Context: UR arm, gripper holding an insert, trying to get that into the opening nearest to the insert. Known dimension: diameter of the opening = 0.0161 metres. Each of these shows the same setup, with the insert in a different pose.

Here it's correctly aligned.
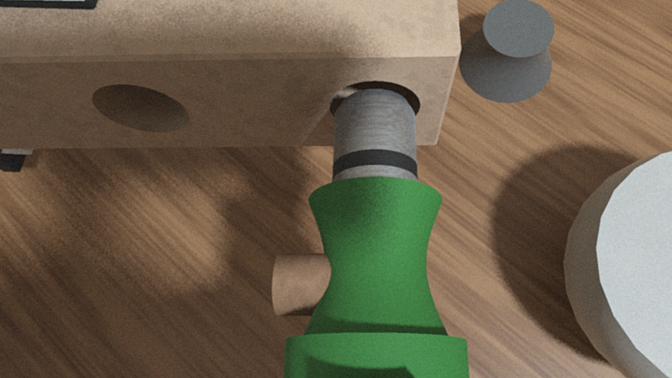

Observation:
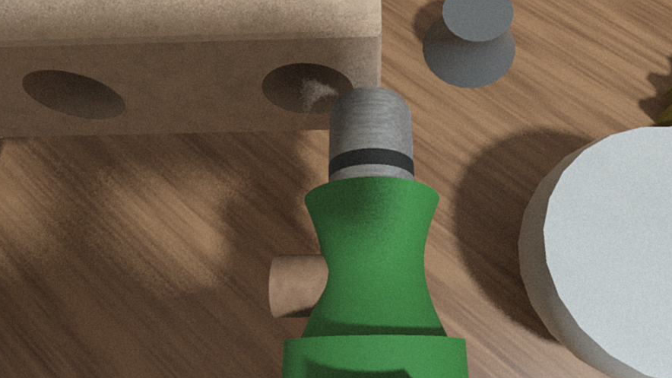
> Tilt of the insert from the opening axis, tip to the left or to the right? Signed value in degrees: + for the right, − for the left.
0
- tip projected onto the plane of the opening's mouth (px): (369, 91)

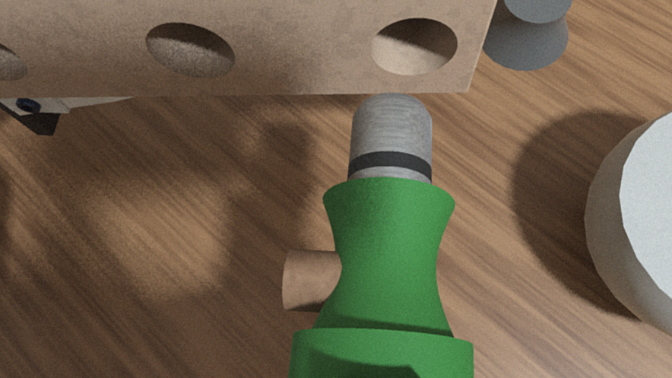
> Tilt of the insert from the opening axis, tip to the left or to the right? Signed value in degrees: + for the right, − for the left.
3
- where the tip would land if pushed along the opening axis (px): (391, 54)

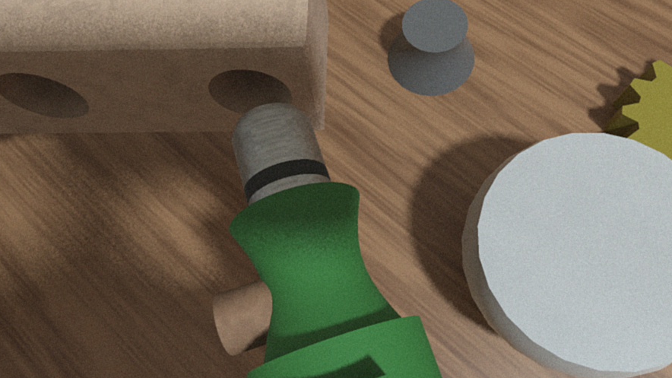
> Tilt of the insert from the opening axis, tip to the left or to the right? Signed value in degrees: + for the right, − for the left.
-18
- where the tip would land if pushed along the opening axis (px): (273, 75)

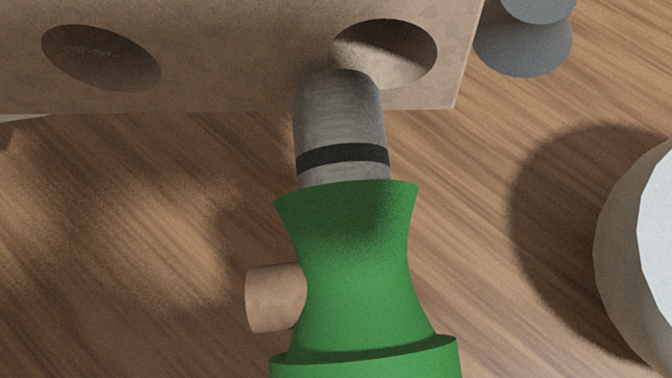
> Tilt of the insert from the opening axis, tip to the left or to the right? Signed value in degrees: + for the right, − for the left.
-7
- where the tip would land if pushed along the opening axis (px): (334, 79)

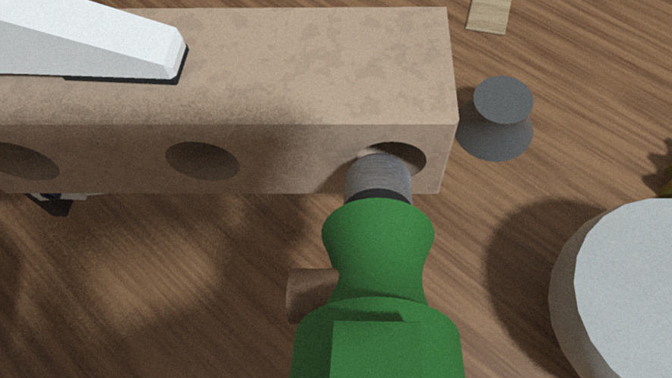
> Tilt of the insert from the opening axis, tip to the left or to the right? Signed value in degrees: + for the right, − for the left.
0
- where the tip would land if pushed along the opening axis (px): (377, 161)

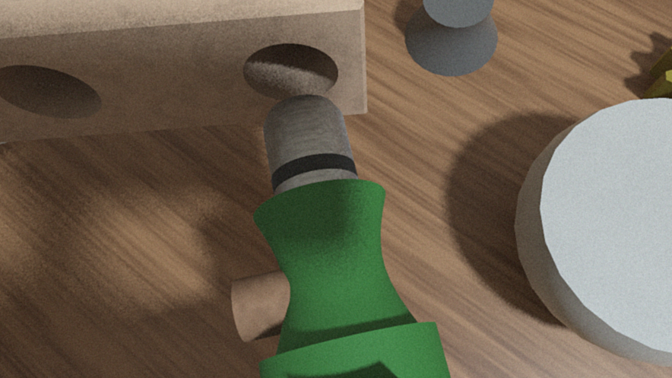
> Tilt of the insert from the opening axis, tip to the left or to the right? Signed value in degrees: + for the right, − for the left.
-9
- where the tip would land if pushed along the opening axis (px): (300, 89)

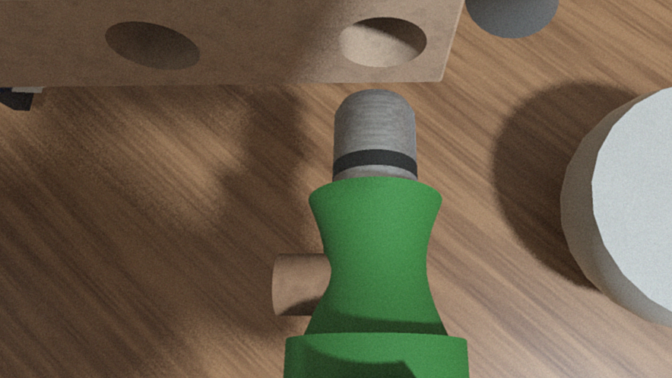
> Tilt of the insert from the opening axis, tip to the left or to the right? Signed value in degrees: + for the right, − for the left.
0
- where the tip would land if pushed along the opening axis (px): (374, 47)
